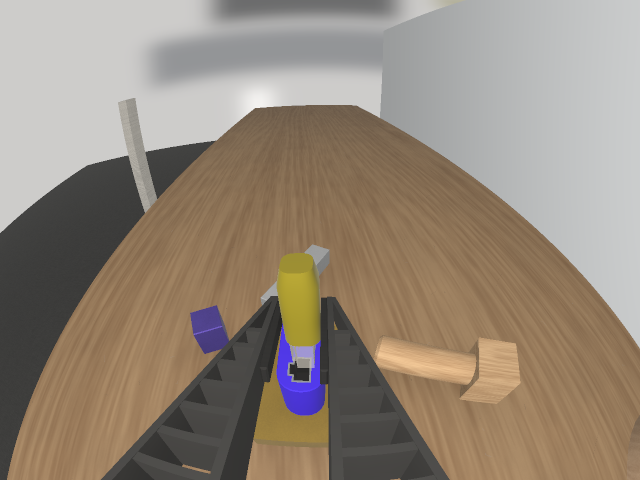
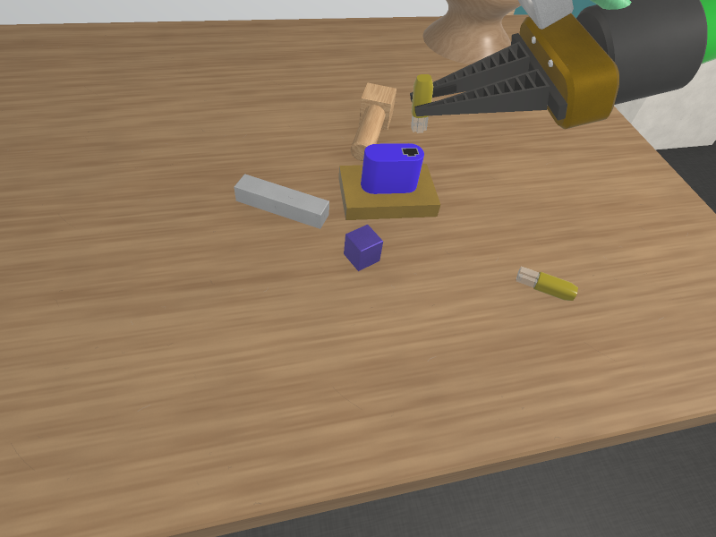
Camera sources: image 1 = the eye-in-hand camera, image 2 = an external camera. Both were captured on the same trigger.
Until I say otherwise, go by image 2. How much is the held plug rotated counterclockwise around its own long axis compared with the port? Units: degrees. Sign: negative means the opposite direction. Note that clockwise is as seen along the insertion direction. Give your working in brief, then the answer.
Across its leading end, its midline runs from [411, 129] to [425, 128]
Matched to the port, that would run from [411, 129] to [425, 128]
So it's rolled about 0°
So: 0

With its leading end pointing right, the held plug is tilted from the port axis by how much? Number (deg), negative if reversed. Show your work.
Leading end at [418, 128]
30 mm back along its center line: [422, 96]
If it were straight, that would be at [425, 95]
The difference has a component of 3.2 px left
At about 1.31 px/mm, that's 3.2 / 1.31 = 2.4 mm
Its tail end leans asin(2.4 / 30) = 5° that way, so its leading end points right
So: +5

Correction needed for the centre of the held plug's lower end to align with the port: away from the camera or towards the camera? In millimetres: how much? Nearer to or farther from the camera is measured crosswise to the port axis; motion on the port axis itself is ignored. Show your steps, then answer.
Image 2: leading end at [418, 128], port at [410, 151]
Image 1: leading end at [306, 356], port at [301, 369]
Let g be the gap along the axis, d the offset away from image 2's camera, and s the offset to the right in image 2
s ≈ 3.1 mm
In image 2 it looks 18.7 mm out along the axis: 0.8 g + 0.6 d = 18.7
In image 1 it looks 2.6 mm across the axis (right is positive): 0.89 d - 0.46 s = 2.6
Solving: g = 20.0 mm, d = 4.5 mm
So: Towards, 4.5 mm
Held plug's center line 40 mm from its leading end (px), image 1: [297, 278]
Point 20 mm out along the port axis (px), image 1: [299, 347]
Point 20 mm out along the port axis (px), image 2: [414, 131]
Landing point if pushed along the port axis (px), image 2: [414, 148]
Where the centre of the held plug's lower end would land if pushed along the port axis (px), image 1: [308, 377]
